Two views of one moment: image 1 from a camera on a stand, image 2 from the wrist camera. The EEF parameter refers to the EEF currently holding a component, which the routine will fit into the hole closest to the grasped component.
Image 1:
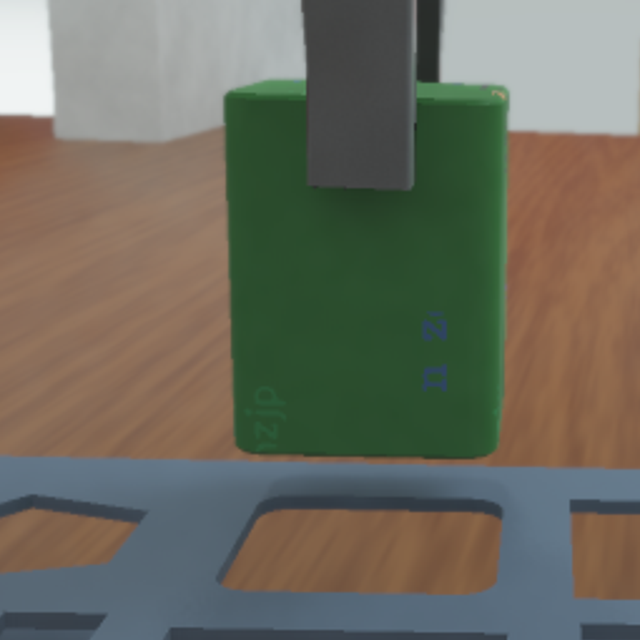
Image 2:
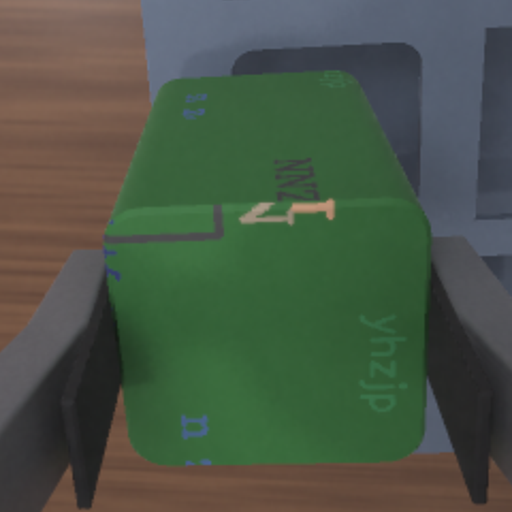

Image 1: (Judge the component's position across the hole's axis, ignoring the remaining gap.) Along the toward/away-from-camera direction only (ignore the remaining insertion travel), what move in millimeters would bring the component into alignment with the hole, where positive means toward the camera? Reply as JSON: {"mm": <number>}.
{"mm": 19.5}

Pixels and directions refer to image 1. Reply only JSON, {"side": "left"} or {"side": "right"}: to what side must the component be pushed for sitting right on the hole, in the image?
{"side": "left"}

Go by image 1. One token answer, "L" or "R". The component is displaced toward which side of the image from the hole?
R

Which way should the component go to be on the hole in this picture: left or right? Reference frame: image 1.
left
